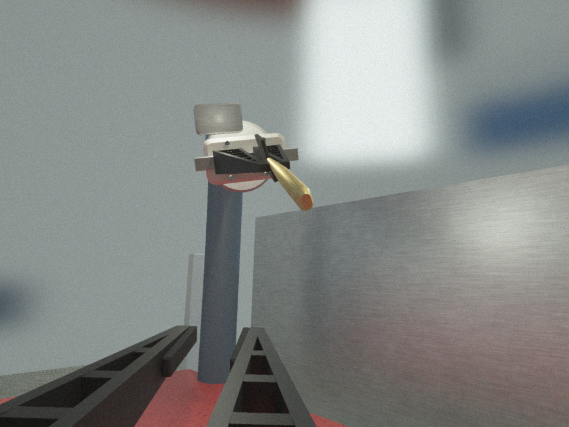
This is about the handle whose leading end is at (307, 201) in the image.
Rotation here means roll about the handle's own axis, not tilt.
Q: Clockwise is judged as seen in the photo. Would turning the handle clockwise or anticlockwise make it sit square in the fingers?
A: Clockwise
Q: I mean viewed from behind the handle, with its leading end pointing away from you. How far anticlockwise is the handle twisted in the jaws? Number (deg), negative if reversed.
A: -14
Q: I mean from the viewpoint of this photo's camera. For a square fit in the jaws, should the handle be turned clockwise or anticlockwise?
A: Clockwise
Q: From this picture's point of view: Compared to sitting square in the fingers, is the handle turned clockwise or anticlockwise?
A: Anticlockwise
